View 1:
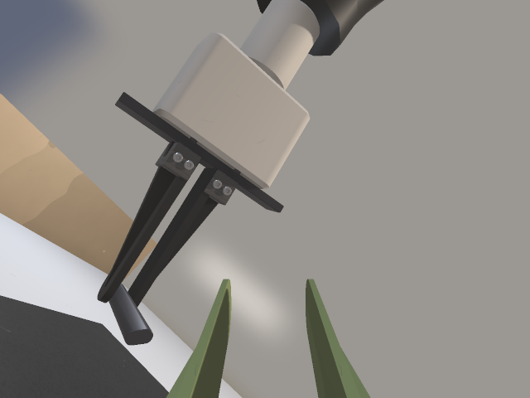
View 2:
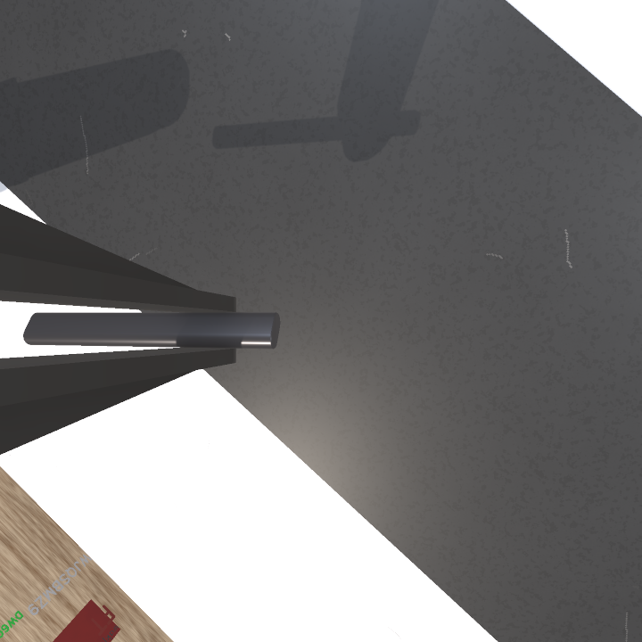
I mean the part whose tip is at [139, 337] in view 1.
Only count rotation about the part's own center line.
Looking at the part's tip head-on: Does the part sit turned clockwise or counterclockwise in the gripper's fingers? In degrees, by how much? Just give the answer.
Counterclockwise, 28.1°
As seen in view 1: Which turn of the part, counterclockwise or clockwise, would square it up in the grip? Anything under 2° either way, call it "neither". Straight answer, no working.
Clockwise
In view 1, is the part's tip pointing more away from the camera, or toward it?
Toward
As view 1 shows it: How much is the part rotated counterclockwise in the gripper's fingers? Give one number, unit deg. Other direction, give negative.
28.1
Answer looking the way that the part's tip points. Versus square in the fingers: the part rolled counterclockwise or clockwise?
Clockwise
